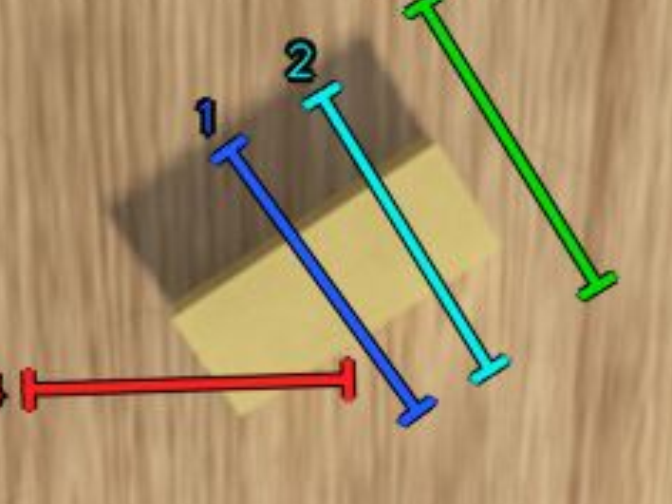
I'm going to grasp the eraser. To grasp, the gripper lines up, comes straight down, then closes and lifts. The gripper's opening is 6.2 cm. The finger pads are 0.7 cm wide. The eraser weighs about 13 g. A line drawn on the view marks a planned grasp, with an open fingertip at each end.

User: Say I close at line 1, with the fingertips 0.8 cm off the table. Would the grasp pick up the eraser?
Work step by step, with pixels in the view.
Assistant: Open fingertips: (228, 149) and (417, 411)
Way in: clear.
The fingers overlap it by 0.5 cm from their tips.
Width at the pads: 2.2 cm
Once gripped, the pads press on it head-on.
Weight: about 13 g
Center of mass: (331, 276), 0.2 cm horizontally from the middle of where it's gripped
The pads can hold that.
Answer: Yes.
